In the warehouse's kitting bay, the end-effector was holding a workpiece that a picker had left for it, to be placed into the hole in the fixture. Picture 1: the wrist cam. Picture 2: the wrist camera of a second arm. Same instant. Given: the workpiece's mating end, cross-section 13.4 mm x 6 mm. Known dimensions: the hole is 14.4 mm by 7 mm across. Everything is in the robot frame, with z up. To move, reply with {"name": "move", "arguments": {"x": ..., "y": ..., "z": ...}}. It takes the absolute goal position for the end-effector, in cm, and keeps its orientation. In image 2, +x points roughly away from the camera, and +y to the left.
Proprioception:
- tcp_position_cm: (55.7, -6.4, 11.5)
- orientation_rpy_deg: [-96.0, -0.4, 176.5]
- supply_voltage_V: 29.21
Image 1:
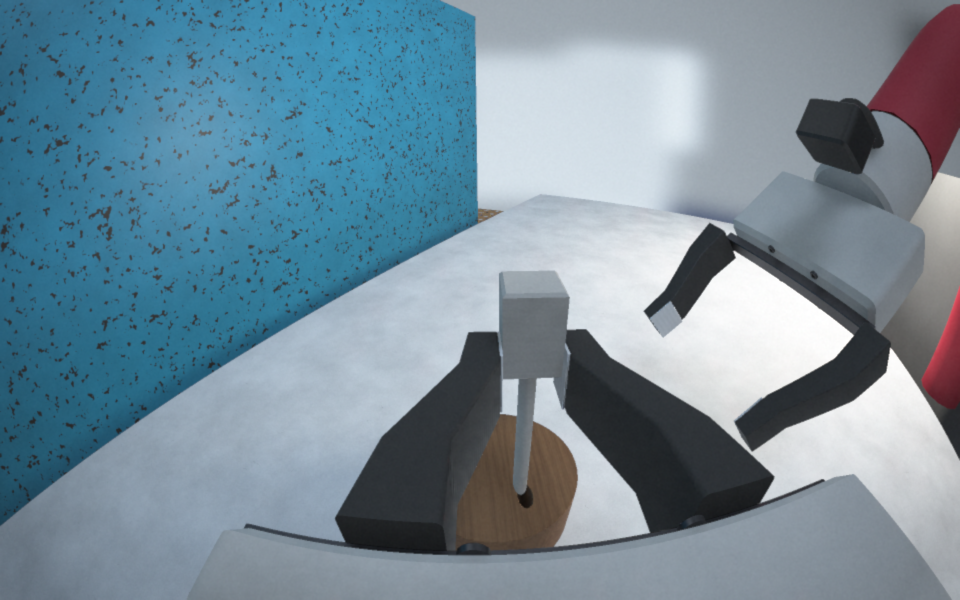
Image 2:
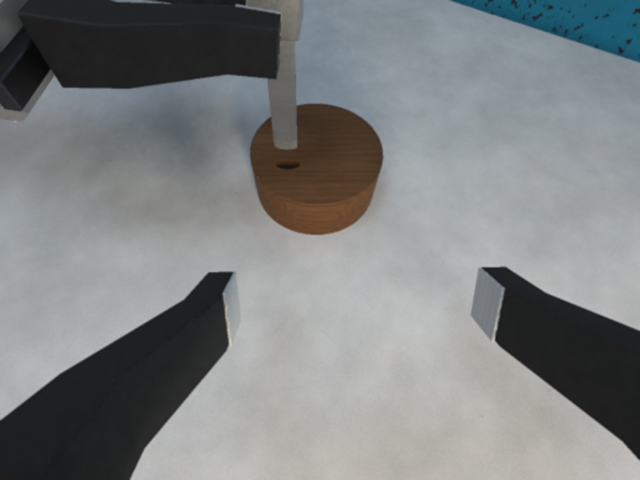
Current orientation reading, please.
[-96.0, -0.4, 176.5]
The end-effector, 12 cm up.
{"name": "move", "arguments": {"x": 55.7, "y": -6.4, "z": 23.5}}
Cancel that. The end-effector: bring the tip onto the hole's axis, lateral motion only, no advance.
{"name": "move", "arguments": {"x": 55.4, "y": -6.5, "z": 11.5}}
